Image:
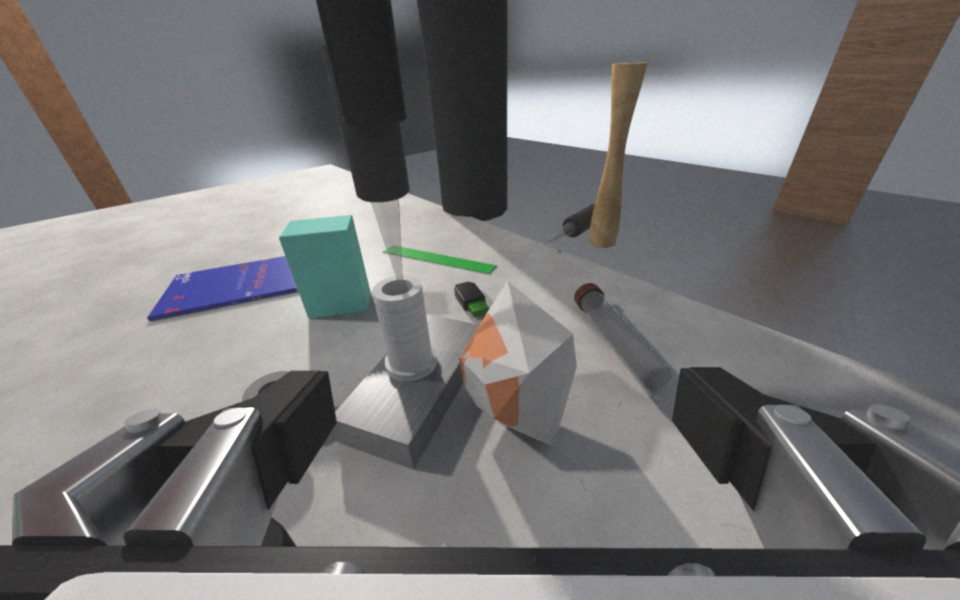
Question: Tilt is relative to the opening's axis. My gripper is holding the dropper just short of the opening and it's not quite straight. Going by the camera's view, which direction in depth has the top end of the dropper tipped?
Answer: Toward the camera

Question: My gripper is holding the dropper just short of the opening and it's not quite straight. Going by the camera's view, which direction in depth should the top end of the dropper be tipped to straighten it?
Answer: Away from the camera

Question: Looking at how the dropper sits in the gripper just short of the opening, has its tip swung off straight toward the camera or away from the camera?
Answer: Its tip has swung 2° away from the camera.

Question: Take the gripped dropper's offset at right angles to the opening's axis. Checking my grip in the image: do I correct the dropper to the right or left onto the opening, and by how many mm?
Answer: Left, 1.8 mm

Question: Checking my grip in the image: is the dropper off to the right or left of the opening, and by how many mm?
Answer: Right, 1.8 mm

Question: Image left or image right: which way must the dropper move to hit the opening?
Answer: Image left
